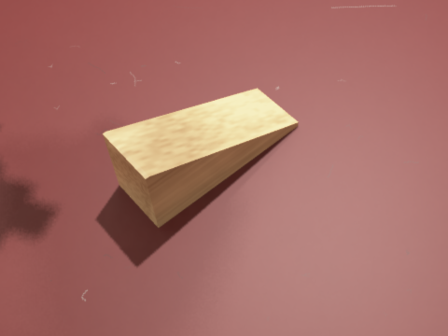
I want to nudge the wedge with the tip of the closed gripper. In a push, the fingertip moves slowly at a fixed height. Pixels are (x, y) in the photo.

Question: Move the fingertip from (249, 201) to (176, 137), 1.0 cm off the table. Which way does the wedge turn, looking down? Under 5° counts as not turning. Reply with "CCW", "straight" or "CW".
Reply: CCW
